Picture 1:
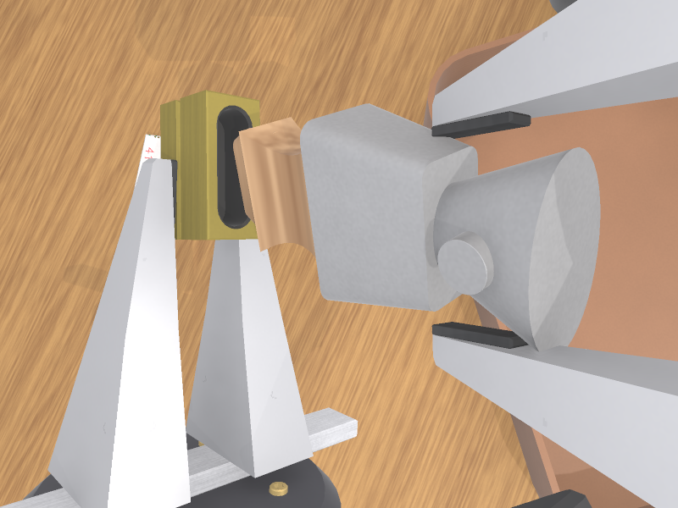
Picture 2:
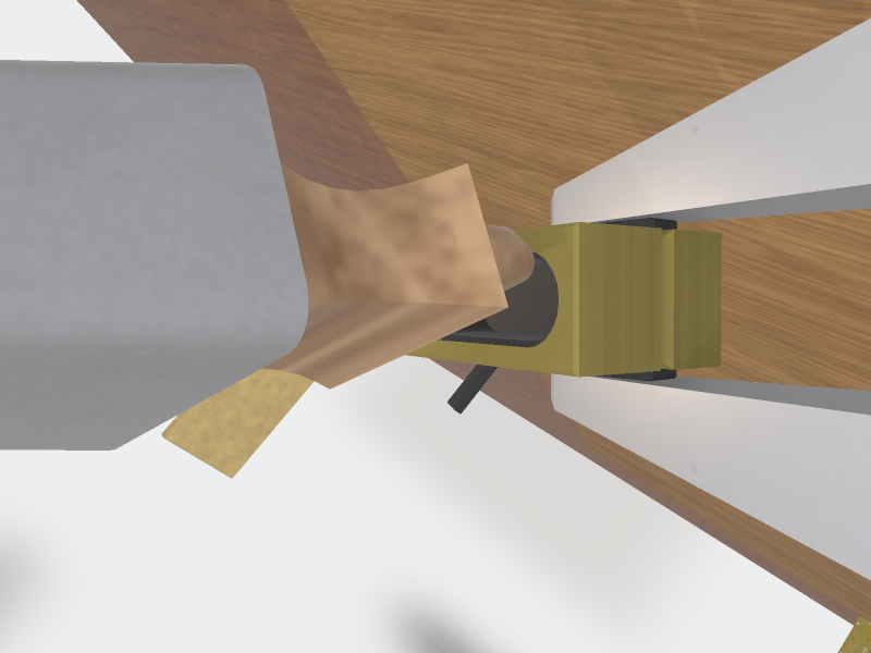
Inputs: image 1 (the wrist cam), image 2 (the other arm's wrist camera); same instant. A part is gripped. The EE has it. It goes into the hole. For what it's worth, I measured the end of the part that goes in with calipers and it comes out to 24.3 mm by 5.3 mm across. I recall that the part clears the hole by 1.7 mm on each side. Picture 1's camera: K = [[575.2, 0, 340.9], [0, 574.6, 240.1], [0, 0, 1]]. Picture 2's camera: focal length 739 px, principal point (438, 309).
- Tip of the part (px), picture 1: (246, 177)
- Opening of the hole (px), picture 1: (235, 167)
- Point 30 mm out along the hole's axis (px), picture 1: (322, 154)
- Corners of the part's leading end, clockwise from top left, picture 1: (231, 139), (247, 135), (260, 213), (246, 218)
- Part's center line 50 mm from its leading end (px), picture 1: (411, 219)
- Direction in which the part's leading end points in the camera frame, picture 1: [-0.69, -0.22, 0.69]
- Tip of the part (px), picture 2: (467, 288)
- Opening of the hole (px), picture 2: (473, 299)
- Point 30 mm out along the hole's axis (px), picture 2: (213, 299)
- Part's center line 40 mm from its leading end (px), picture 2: (93, 284)
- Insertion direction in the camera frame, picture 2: [0.84, -0.01, 0.54]
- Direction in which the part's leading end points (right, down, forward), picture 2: [0.71, -0.01, 0.71]
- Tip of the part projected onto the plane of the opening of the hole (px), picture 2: (486, 288)
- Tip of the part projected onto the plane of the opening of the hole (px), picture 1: (240, 178)
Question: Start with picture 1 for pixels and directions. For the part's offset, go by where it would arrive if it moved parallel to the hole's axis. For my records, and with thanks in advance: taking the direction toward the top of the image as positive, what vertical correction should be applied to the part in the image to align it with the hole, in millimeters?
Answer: +2.7 mm
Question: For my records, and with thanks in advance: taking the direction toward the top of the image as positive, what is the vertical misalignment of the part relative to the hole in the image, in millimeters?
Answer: -2.7 mm
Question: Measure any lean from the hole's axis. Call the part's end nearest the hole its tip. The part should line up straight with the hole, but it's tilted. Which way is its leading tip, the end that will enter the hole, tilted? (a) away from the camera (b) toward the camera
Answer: a
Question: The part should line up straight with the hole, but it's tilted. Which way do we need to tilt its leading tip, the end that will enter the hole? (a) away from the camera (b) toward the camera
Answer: b
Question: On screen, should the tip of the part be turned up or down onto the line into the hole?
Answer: down
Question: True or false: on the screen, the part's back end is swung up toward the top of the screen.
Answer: False
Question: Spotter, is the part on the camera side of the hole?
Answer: No
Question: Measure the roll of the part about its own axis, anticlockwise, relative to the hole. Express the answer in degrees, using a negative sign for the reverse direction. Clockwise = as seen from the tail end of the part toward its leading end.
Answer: 20
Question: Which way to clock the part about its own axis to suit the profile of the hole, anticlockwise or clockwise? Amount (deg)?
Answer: Clockwise, 20°
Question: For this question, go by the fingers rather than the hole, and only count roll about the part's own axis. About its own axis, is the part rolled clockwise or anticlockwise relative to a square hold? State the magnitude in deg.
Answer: Anticlockwise, 20°
